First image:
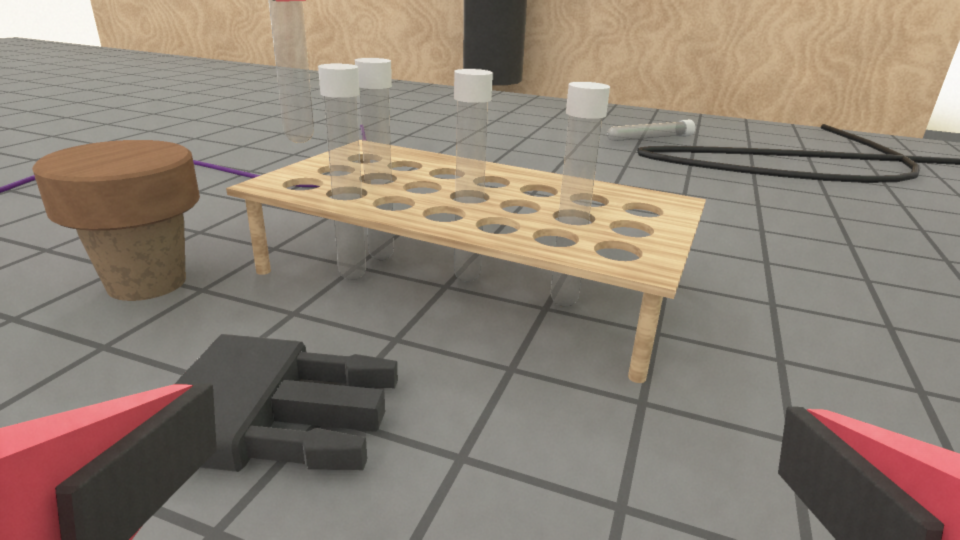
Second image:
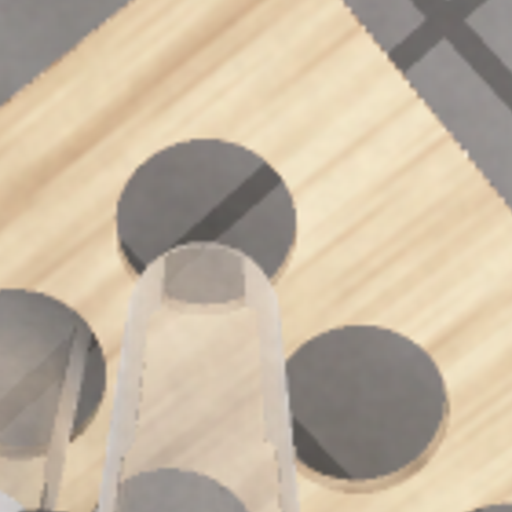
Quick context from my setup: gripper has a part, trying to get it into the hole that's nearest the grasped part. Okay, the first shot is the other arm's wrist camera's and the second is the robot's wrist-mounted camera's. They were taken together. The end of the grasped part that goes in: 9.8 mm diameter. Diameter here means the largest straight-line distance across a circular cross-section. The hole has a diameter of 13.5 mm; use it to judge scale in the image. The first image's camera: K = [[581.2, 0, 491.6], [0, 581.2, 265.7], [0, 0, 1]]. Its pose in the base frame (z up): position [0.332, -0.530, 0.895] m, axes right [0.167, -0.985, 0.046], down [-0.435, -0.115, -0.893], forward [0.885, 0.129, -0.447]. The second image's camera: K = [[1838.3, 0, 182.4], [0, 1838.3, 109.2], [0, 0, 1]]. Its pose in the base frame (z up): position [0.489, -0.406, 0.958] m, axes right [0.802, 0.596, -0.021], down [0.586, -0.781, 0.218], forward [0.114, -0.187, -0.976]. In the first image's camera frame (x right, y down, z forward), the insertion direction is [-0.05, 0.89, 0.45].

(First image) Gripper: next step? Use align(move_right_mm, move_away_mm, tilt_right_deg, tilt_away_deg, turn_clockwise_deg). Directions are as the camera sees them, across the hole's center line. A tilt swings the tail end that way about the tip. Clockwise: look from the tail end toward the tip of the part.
align(-0.5, -0.1, 0, 0, 0)
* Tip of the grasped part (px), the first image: (300, 142)
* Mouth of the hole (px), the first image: (303, 183)
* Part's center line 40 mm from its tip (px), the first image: (286, 11)
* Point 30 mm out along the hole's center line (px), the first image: (293, 94)
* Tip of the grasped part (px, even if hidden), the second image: (203, 295)
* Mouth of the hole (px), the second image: (205, 227)
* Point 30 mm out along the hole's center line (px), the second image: (201, 373)
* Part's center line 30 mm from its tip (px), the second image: (199, 485)
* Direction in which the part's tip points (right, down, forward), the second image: [0.02, -0.22, 0.98]
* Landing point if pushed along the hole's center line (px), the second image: (205, 233)
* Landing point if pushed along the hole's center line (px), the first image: (304, 183)
